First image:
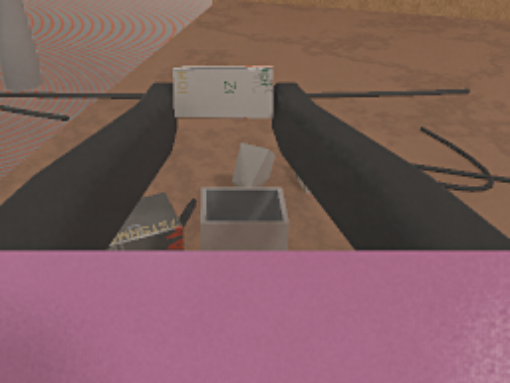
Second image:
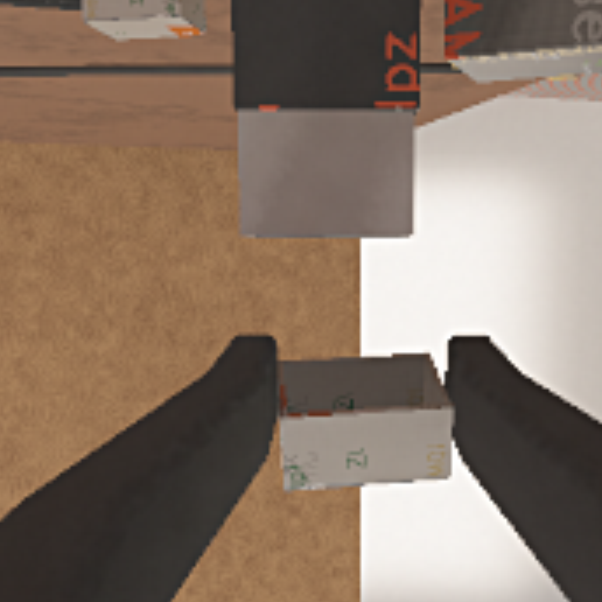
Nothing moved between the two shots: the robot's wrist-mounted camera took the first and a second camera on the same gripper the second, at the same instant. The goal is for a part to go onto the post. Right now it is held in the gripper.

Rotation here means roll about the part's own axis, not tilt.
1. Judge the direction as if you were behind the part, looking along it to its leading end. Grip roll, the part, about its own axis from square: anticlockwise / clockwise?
clockwise

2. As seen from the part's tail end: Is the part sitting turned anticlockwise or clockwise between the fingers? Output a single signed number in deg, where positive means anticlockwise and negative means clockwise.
-6
